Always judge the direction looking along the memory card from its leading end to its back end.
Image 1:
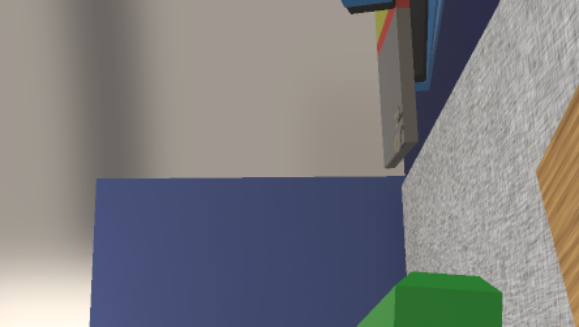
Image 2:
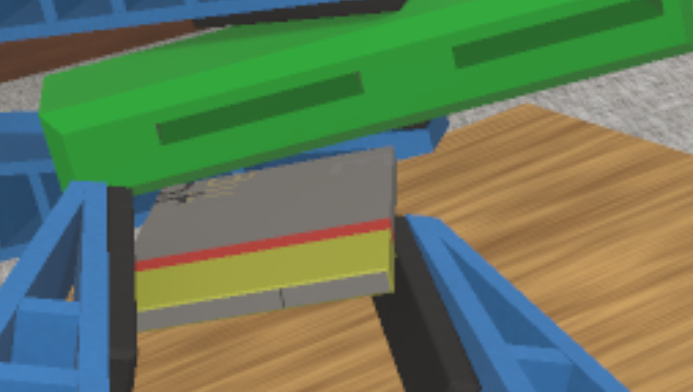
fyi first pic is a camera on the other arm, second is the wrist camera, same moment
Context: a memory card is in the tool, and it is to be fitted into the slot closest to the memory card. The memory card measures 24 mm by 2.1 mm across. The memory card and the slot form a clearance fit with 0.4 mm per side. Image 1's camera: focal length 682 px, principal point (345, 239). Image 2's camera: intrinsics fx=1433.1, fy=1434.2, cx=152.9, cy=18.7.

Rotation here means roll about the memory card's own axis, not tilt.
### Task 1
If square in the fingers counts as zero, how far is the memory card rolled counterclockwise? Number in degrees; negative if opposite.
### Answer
-21
